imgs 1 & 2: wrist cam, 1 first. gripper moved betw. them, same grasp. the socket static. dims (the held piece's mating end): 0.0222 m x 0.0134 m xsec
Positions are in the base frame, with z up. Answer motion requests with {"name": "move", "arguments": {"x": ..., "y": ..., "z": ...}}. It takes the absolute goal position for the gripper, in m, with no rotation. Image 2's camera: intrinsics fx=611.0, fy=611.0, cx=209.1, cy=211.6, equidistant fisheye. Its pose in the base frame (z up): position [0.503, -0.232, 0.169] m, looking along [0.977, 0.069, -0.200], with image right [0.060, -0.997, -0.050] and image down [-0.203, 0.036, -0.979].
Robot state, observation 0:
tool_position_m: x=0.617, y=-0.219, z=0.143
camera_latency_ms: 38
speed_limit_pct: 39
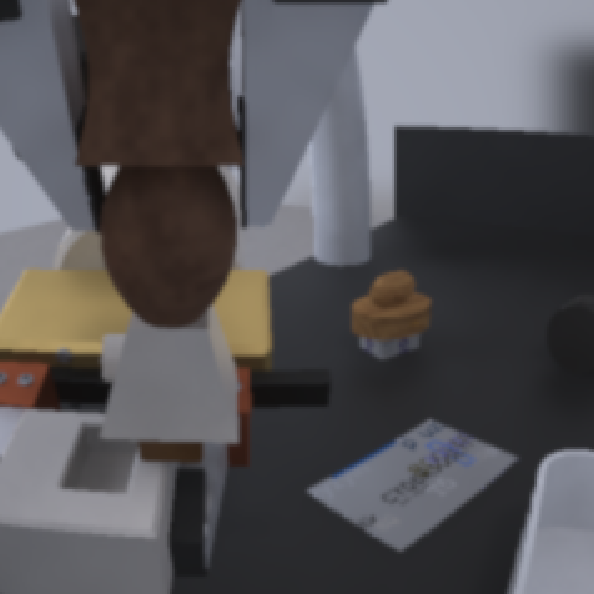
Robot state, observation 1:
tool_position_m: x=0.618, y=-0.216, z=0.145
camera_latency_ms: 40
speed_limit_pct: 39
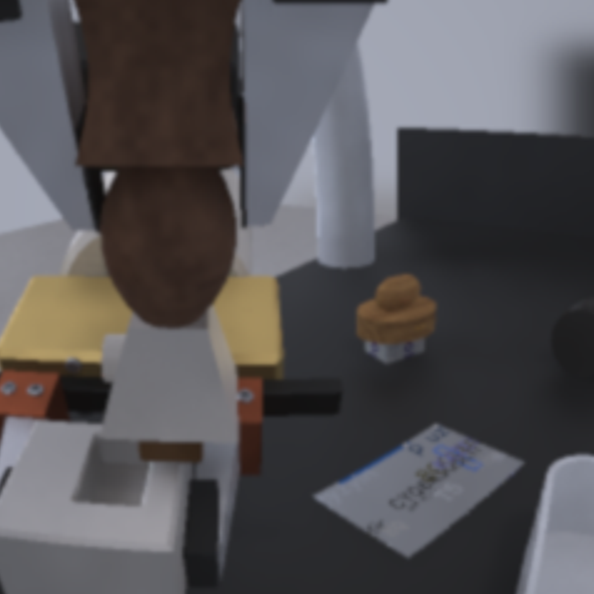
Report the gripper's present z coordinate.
0.145

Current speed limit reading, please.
39%

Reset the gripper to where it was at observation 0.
{"name": "move", "arguments": {"x": 0.617, "y": -0.219, "z": 0.143}}

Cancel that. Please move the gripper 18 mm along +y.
{"name": "move", "arguments": {"x": 0.618, "y": -0.198, "z": 0.145}}
